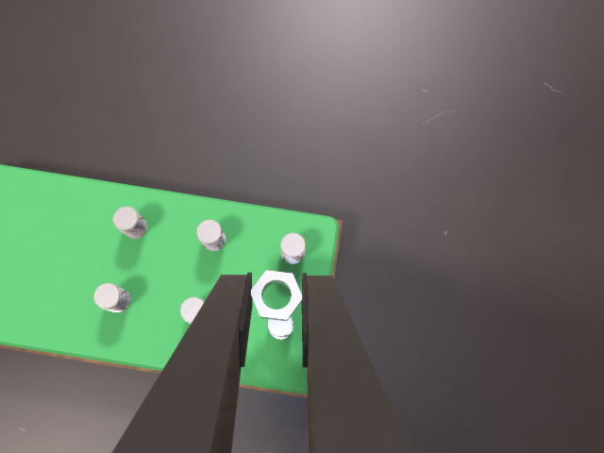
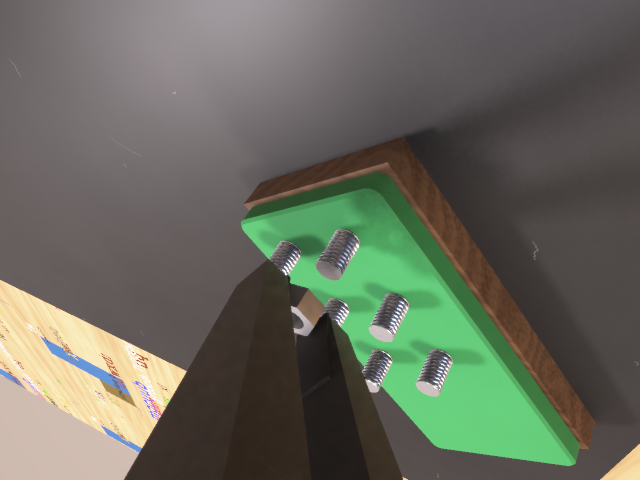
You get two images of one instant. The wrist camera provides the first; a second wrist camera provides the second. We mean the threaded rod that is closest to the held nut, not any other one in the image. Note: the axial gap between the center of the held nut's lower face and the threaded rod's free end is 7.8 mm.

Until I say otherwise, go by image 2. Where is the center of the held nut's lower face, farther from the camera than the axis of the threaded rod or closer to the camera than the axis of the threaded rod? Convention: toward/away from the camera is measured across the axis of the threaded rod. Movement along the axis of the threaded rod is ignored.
farther
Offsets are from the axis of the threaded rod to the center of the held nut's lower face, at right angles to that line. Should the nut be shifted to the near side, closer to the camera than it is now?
Yes
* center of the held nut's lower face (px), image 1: (277, 297)
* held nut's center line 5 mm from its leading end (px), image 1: (276, 295)
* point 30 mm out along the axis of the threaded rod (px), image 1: (277, 314)
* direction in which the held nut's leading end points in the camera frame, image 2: [0.45, -0.70, 0.55]
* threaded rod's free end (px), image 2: (328, 271)
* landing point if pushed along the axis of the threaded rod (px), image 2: (315, 277)
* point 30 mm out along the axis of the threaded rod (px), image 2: (272, 362)
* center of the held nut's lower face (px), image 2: (301, 299)
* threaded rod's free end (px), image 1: (279, 323)
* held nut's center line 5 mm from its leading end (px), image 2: (293, 313)
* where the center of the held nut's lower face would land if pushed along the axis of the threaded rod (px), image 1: (277, 300)
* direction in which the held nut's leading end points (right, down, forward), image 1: [-0.02, 0.24, 0.97]
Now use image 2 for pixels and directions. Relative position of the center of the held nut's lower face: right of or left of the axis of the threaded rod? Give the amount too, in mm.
left, 2.0 mm
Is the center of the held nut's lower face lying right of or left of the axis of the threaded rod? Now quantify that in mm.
left, 2.0 mm
